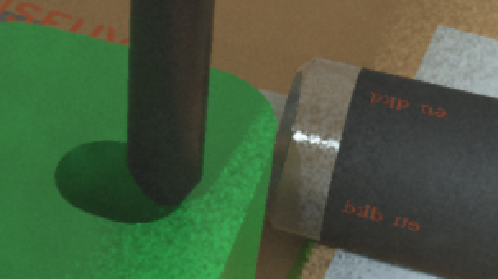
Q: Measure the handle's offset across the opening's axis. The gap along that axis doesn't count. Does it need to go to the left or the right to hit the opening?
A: left
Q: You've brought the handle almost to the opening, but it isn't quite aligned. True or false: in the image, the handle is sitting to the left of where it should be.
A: False
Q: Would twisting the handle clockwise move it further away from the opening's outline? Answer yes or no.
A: Yes
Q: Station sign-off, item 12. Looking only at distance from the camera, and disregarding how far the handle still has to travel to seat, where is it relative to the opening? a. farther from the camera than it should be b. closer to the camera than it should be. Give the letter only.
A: b
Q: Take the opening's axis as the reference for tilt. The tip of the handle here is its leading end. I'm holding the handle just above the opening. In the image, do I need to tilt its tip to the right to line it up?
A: No
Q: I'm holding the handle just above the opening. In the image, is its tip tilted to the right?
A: Yes
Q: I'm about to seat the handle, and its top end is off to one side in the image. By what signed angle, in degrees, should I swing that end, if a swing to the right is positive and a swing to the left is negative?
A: 2°
